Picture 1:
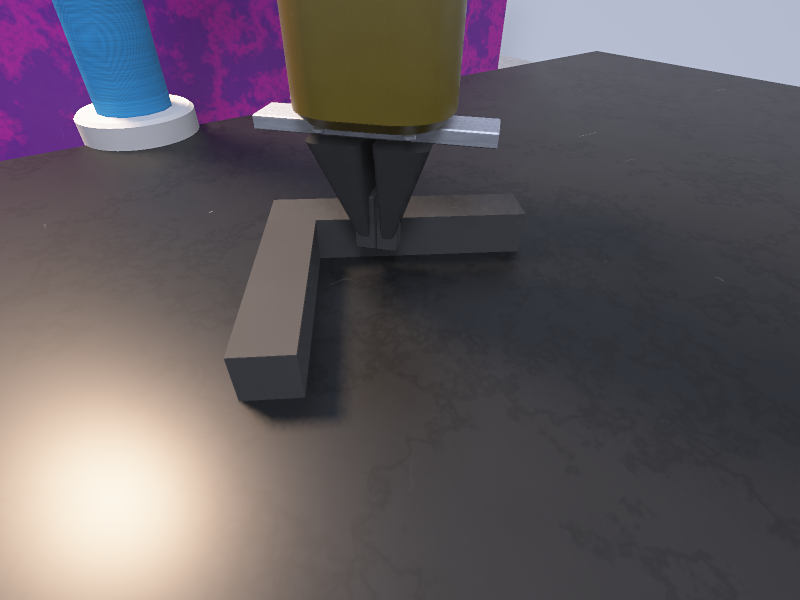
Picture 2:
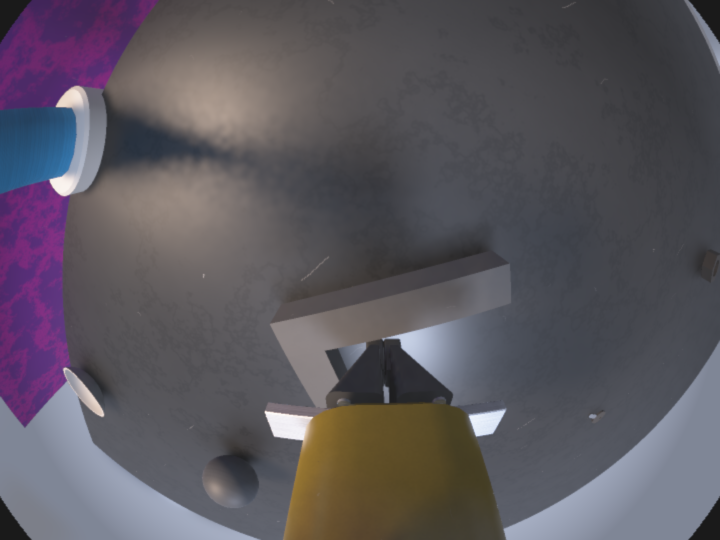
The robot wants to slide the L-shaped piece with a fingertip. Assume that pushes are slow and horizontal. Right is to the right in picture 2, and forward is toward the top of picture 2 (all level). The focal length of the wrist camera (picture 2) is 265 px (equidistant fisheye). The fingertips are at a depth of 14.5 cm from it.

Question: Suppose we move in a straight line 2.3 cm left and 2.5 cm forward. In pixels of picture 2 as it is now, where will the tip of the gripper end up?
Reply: (340, 308)

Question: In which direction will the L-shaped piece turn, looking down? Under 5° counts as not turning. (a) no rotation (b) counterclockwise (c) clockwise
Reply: b

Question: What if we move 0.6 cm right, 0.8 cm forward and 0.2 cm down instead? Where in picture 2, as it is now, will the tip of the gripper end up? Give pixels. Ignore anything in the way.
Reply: (394, 332)
